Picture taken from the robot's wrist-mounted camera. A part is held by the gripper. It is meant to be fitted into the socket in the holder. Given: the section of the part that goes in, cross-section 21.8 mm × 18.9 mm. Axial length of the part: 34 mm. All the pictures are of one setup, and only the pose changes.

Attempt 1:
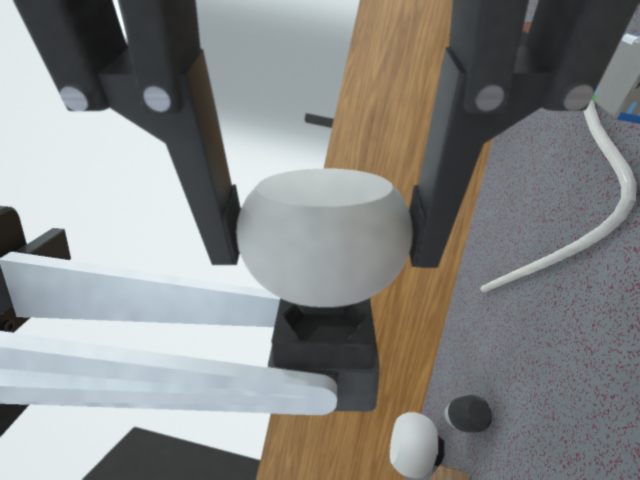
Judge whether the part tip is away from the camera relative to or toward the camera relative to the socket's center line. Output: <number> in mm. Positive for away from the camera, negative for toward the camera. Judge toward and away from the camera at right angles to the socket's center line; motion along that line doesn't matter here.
0
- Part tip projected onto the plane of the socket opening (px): (324, 315)
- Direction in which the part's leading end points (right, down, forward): [0.01, 0.90, 0.44]

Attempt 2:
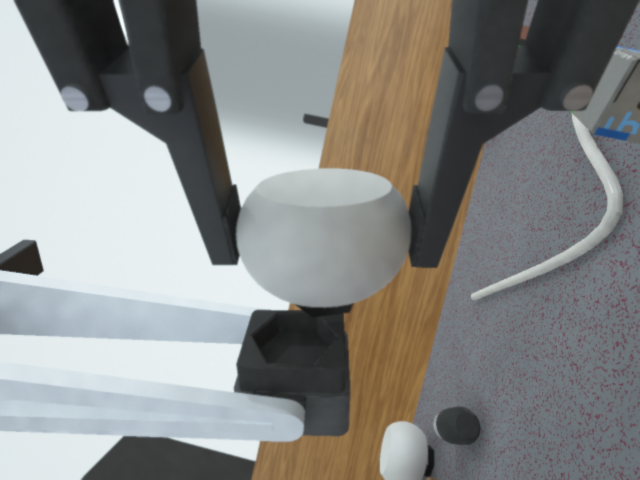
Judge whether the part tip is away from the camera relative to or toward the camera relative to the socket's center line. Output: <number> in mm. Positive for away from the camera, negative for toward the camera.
6
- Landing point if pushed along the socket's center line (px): (324, 322)
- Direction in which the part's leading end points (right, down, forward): [0.01, 0.90, 0.44]

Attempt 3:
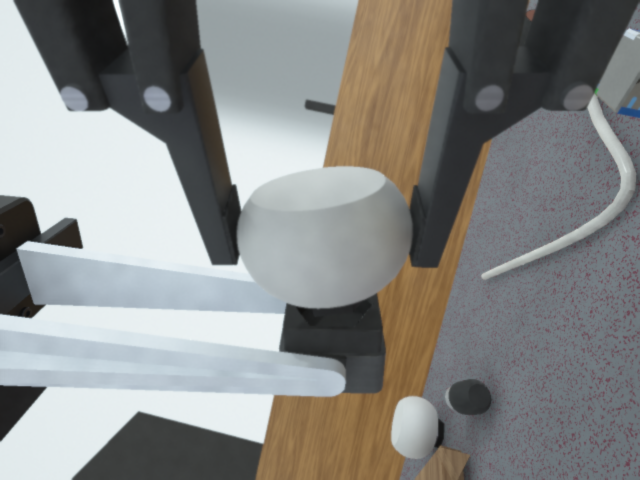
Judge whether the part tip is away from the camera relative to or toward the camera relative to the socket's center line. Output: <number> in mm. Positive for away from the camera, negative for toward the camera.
-5
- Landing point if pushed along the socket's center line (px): (333, 313)
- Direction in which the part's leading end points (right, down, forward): [0.14, 0.88, 0.45]

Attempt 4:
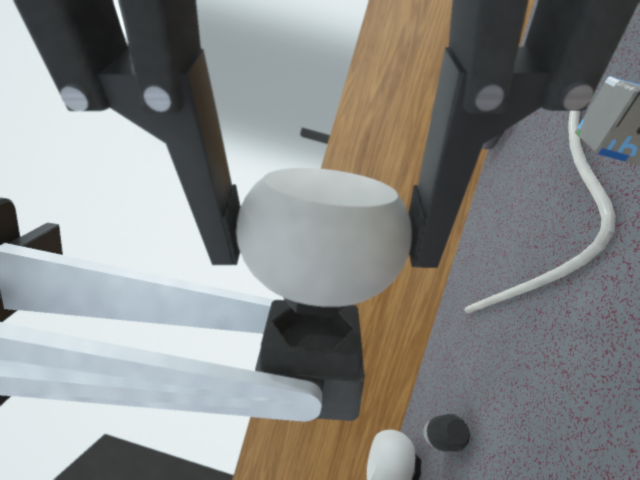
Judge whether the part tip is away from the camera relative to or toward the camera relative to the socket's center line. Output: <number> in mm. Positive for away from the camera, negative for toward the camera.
-2
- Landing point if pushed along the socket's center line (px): (312, 328)
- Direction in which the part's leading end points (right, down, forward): [-0.13, 0.90, 0.41]

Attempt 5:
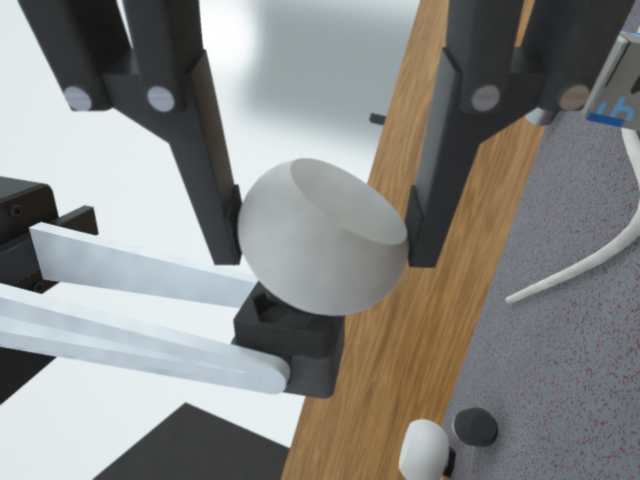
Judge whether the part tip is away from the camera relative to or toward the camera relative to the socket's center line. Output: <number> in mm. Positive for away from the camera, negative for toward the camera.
-3
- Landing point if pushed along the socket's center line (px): (290, 308)
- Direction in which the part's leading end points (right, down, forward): [-0.50, 0.70, 0.51]

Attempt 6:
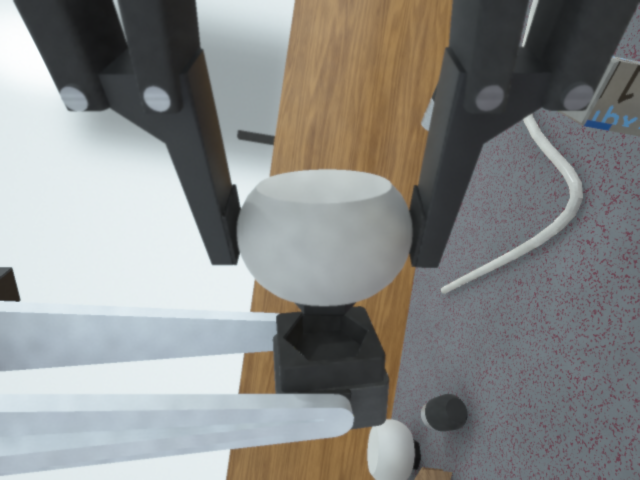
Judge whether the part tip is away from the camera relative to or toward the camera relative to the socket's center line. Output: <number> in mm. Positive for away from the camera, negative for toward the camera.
3
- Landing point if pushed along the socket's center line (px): (325, 326)
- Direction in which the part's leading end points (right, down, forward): [0.02, 0.91, 0.41]

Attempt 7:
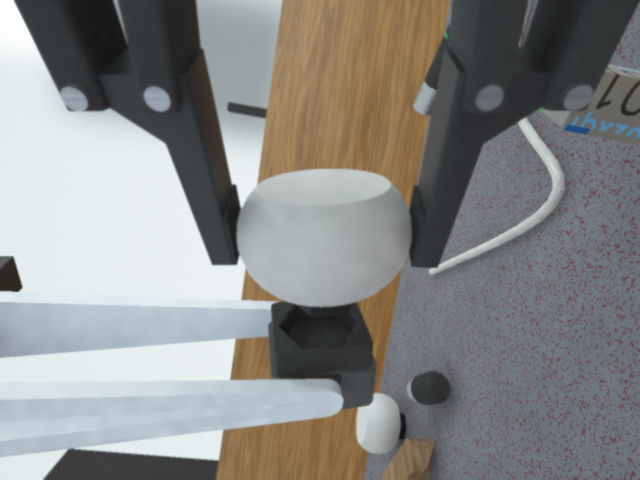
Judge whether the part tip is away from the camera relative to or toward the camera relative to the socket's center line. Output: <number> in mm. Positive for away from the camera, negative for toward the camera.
-3
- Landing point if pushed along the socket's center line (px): (326, 329)
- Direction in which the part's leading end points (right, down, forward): [0.03, 0.90, 0.42]
